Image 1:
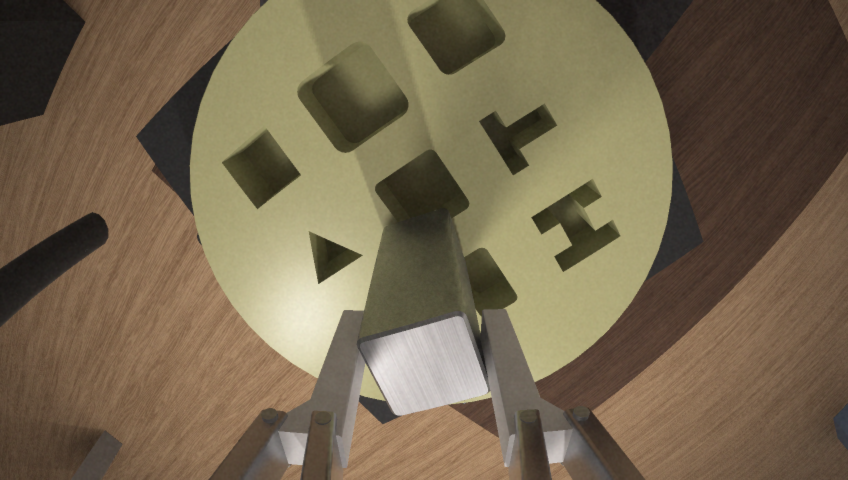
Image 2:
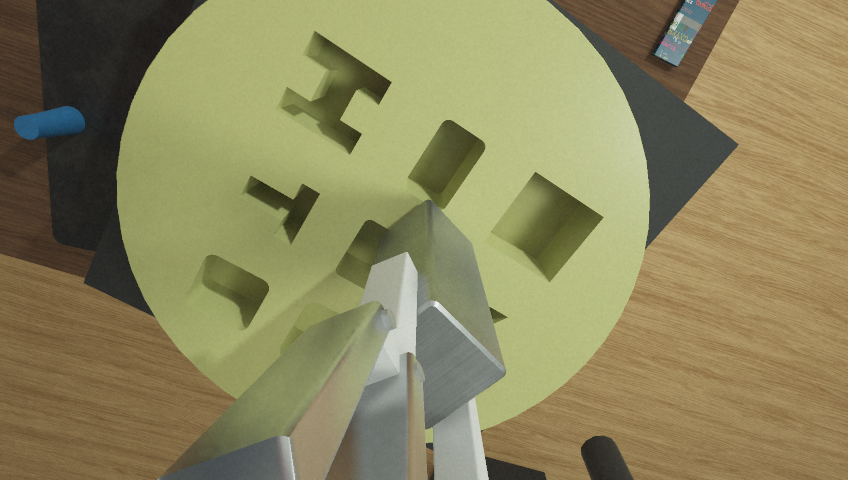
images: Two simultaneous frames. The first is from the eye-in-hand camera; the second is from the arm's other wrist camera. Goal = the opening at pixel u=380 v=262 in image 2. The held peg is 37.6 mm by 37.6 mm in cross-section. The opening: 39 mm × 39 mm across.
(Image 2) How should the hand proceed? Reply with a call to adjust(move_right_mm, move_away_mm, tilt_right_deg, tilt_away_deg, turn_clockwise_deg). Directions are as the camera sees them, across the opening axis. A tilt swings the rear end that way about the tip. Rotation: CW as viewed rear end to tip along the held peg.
adjust(-23.9, 15.5, 0, 0, -15)
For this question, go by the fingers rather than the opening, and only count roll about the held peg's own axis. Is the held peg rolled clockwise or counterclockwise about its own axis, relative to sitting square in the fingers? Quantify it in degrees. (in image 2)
counterclockwise, 18°
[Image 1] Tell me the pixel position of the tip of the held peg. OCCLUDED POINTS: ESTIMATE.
(425, 246)
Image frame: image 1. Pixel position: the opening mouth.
(422, 196)
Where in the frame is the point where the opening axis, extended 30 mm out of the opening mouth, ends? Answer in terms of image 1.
(422, 213)
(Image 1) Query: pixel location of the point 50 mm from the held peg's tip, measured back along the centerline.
(425, 289)
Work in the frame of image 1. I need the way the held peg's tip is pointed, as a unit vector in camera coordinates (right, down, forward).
[0.00, -0.37, 0.93]
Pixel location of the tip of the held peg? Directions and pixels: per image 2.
(426, 243)
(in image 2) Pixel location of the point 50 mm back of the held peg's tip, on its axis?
(426, 286)
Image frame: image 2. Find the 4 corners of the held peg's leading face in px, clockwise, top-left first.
(380, 241), (428, 199), (471, 245), (423, 284)
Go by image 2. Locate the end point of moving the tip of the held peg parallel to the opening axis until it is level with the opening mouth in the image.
(426, 241)
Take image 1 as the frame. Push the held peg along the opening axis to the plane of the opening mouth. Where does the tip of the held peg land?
(425, 245)
